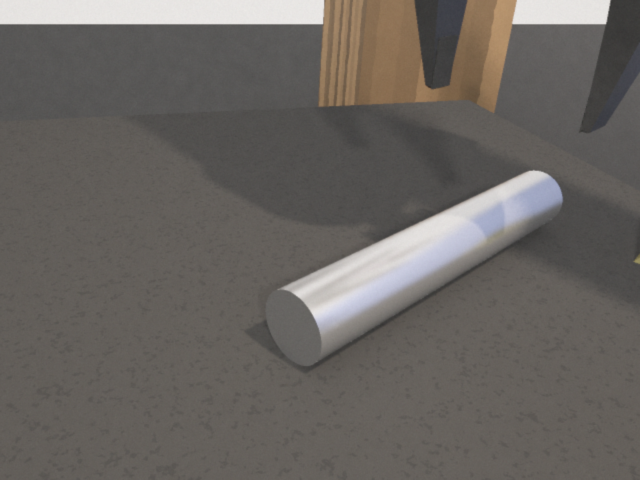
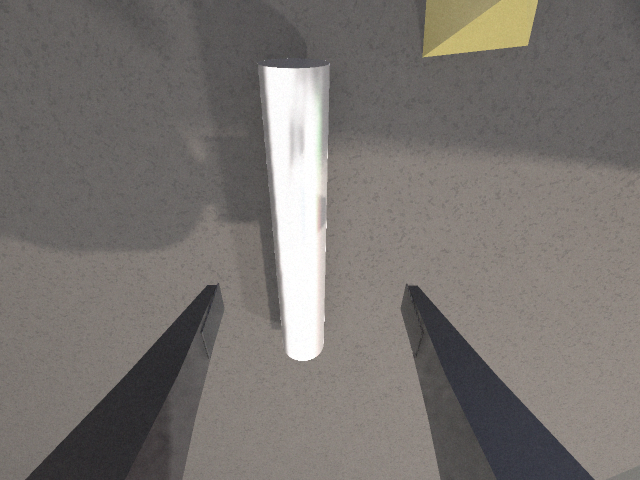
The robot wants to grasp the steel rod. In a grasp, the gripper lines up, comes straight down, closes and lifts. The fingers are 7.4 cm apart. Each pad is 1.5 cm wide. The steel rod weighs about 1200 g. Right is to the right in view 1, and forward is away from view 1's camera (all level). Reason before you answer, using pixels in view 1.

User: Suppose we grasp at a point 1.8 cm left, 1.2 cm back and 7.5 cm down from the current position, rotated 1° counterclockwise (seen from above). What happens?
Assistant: Open fingertips: (389, 232) and (514, 292)
Their height above the table: 1.1 cm
Way in: clear.
The fingers overlap it by 2.1 cm from their tips.
Width at the pads: 3.1 cm
Once gripped, the pads press on it head-on.
Weight: about 1200 g
Center of mass: (439, 248), 0.1 cm horizontally from the middle of where it's gripped
The pads can hold that.
Answer: It's held firmly, and lifts cleanly.
